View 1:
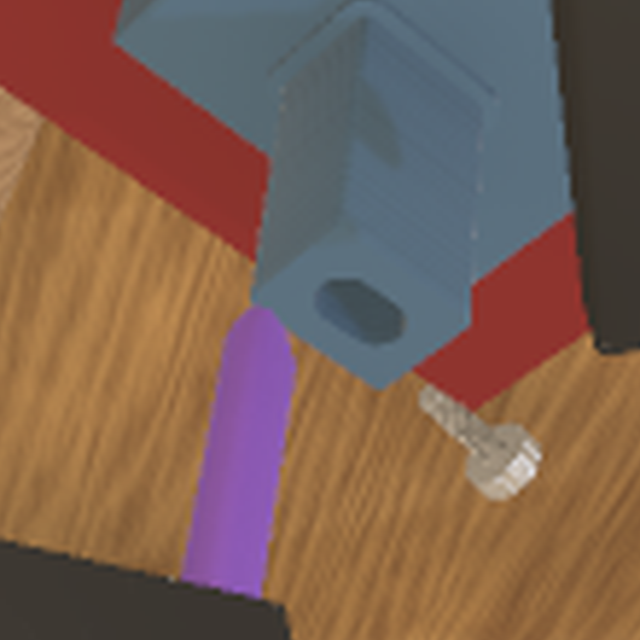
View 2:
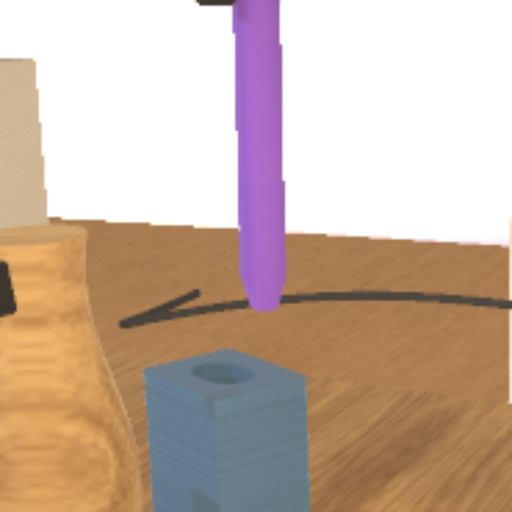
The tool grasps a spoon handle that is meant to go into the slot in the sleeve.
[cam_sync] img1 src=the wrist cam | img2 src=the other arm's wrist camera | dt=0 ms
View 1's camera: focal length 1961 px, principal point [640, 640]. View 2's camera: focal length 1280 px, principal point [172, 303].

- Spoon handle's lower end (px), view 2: [263, 306]
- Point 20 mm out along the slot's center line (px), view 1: [344, 449]
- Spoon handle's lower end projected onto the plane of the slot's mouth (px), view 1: [278, 243]
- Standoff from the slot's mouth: 12.0 mm
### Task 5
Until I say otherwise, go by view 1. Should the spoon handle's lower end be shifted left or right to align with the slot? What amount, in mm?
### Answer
Right, 9.4 mm
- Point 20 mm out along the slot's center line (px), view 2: [216, 231]
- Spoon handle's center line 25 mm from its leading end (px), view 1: [233, 516]
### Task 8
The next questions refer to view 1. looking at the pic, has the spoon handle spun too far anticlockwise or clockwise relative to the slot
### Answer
clockwise
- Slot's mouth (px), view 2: [223, 372]
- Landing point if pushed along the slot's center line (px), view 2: [267, 395]
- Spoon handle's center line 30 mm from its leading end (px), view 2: [257, 69]
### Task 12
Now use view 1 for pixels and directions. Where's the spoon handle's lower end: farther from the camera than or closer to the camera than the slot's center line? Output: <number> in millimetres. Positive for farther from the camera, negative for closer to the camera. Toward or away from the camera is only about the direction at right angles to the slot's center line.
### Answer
-7.9
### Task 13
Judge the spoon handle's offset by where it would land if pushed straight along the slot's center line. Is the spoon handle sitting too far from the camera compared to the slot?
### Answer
No
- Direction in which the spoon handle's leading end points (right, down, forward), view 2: [0.04, 0.97, 0.23]
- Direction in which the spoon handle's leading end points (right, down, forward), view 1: [0.01, -0.81, 0.59]
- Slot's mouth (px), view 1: [360, 312]
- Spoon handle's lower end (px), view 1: [265, 324]
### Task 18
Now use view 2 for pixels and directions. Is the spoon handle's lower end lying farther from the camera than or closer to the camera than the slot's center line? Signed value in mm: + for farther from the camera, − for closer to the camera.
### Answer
-10.8
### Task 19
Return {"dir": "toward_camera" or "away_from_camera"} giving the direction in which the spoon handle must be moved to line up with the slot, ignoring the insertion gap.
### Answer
{"dir": "away_from_camera"}
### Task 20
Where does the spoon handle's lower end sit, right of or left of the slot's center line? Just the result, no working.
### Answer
Right
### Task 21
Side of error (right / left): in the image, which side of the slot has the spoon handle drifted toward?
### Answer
Right
